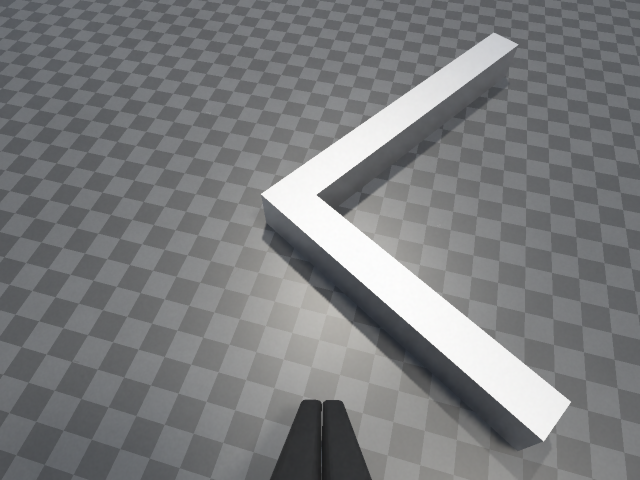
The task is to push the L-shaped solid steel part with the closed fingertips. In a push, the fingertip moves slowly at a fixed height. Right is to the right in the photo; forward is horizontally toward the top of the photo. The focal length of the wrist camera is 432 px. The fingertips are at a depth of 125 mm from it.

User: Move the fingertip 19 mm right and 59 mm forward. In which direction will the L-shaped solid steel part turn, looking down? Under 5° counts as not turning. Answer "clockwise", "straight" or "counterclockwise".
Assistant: straight

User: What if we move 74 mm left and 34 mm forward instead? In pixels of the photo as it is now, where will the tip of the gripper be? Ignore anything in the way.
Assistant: (98, 303)

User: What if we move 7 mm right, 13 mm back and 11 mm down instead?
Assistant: (347, 466)
